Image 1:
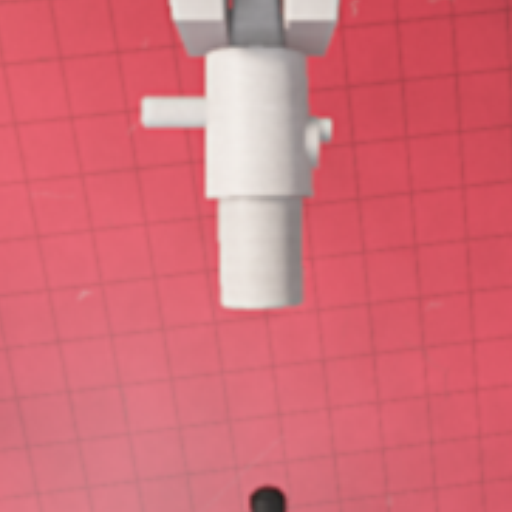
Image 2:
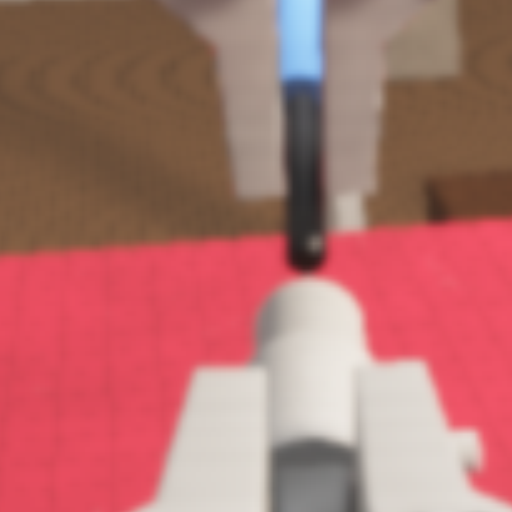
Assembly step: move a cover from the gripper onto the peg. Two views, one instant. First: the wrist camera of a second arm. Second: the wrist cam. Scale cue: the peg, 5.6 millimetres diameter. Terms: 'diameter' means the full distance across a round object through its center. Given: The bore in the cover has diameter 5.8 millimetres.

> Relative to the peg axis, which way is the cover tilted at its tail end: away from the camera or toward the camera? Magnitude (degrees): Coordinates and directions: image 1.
0.0 degrees
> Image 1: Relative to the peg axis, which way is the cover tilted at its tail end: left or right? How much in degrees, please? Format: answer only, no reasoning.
0.0 degrees
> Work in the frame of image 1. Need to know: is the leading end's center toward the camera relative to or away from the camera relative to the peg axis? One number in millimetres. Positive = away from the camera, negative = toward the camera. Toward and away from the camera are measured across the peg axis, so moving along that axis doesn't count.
-5.4
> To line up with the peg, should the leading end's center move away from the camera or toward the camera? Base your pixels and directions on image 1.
away
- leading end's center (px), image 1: (263, 305)
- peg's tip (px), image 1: (267, 488)
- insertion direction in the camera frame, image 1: [0.01, 0.98, 0.20]
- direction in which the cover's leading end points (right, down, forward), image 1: [0.01, 0.98, 0.20]
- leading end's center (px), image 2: (307, 326)
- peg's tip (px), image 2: (306, 259)
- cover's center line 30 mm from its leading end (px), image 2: (312, 485)
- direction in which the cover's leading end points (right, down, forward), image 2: [-0.07, -0.37, 0.93]
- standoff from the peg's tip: 27.7 mm
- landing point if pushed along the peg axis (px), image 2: (304, 218)
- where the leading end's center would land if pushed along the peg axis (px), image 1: (267, 498)
